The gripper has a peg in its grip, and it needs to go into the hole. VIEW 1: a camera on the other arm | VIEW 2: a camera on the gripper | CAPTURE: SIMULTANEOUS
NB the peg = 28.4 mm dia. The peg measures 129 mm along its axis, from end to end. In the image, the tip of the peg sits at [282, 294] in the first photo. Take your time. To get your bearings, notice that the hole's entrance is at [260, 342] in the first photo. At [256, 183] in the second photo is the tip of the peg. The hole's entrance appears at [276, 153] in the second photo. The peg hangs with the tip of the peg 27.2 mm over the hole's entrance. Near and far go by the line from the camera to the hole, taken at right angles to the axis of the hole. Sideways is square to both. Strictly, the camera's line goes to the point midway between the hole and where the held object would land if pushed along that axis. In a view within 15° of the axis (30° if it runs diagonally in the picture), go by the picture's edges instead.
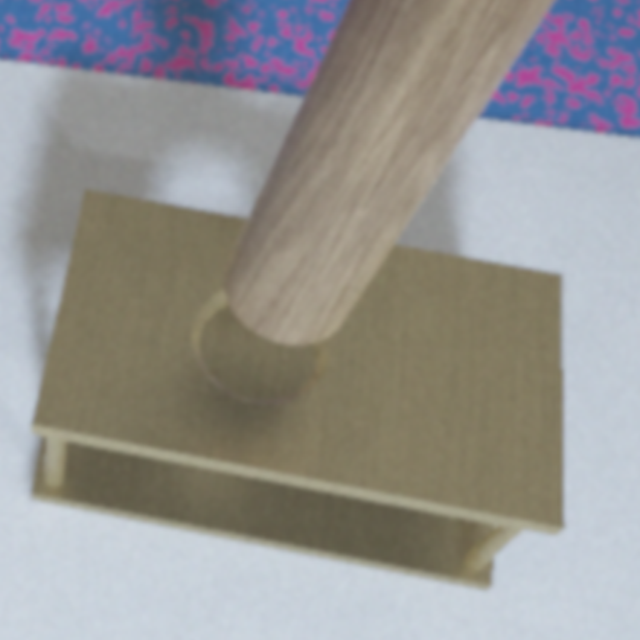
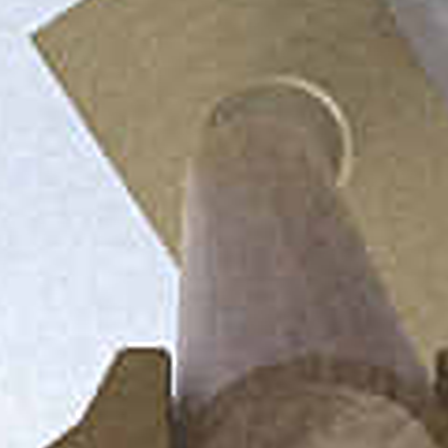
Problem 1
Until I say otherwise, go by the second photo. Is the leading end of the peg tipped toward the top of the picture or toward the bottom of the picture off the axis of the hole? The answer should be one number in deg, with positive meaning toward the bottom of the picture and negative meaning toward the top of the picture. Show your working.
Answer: Leading end at [256, 183]
50 mm back along its center line: [271, 257]
If it were straight, that would be at [229, 243]
The difference has a component of 13.2 px toward the bottom of the picture
At about 6.18 px/mm, that's 13.2 / 6.18 = 2.1 mm
Its tail end leans asin(2.1 / 50) = 2° that way, so its leading end points toward the top of the picture
Final answer: -2
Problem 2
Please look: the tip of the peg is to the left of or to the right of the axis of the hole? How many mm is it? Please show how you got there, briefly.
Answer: Leading end at [256, 183], hole at [276, 153]
Gap along the axis ≈ 27.2 mm
Pushed straight in, it lands at [267, 159]
Its miss has a component of 8.5 px to the left
Scale that way ≈ 4.55 px/mm
Offset = 8.5 / 4.55 = 1.9 mm
Final answer: 1.9 mm left
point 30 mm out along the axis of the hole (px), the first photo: [284, 279]
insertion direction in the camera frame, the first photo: [-0.02, 0.48, 0.88]
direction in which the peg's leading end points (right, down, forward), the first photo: [-0.14, 0.53, 0.84]
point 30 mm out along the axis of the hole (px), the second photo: [265, 178]
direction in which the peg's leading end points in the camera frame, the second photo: [0.01, -0.36, 0.93]
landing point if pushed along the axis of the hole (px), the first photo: [260, 350]
